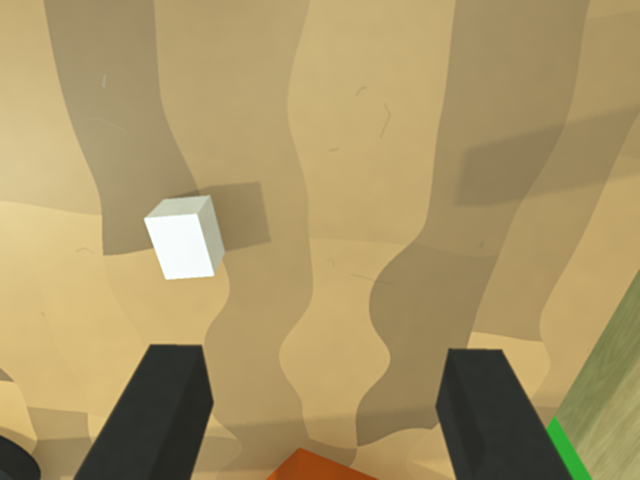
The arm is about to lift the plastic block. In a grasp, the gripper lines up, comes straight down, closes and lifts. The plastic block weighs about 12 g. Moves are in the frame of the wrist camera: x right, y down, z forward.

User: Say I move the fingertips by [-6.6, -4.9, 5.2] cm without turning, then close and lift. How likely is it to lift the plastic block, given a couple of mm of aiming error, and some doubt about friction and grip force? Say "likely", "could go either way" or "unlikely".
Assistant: likely

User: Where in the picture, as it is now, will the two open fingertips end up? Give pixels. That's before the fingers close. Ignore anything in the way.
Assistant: [90, 212] and [243, 214]

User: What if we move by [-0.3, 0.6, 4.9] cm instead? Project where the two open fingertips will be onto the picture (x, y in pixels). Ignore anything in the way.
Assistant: [236, 345] and [394, 348]

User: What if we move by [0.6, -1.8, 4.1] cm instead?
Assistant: [256, 290] and [422, 292]
